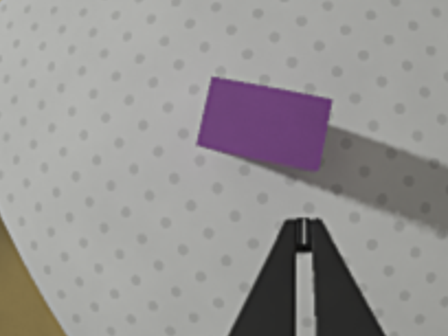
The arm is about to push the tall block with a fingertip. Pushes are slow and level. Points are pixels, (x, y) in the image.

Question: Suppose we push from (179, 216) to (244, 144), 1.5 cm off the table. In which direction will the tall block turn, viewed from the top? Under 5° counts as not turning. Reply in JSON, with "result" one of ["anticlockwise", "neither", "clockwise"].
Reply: {"result": "clockwise"}
